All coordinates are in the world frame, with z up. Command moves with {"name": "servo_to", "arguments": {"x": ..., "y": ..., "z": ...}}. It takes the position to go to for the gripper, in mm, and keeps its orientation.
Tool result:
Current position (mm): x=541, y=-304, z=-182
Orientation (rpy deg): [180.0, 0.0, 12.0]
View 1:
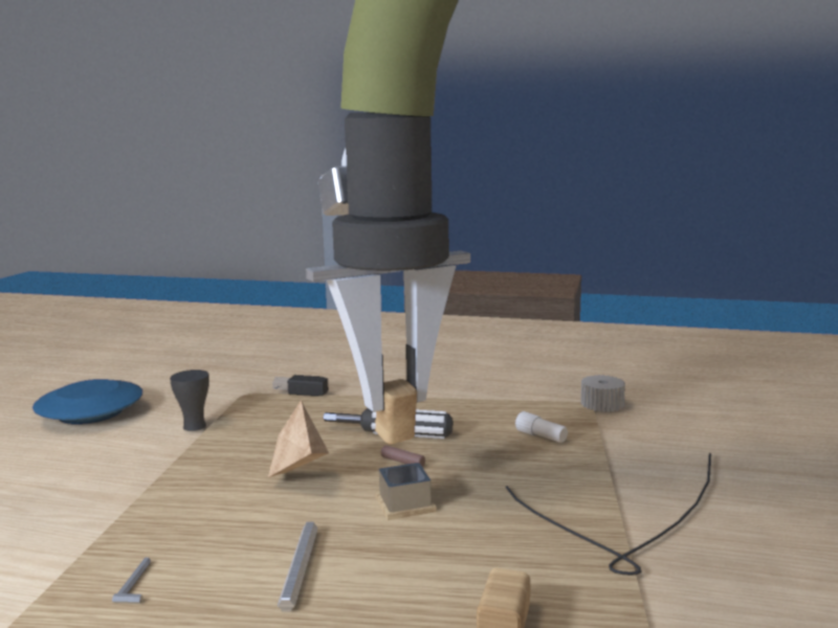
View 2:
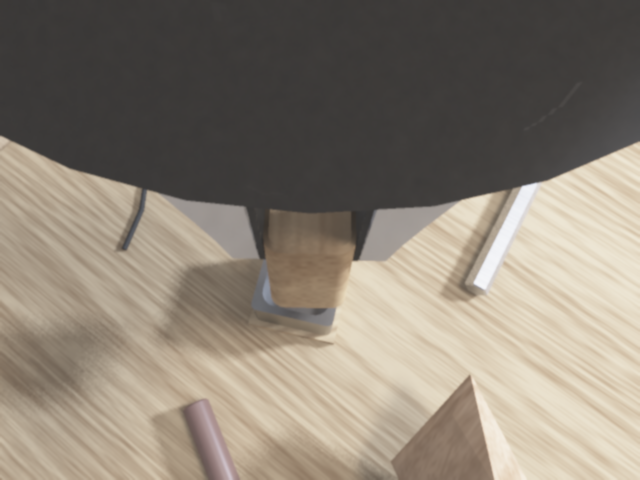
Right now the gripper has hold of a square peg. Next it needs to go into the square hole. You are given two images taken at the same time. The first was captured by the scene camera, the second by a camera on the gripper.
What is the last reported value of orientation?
[180.0, 0.0, 12.0]
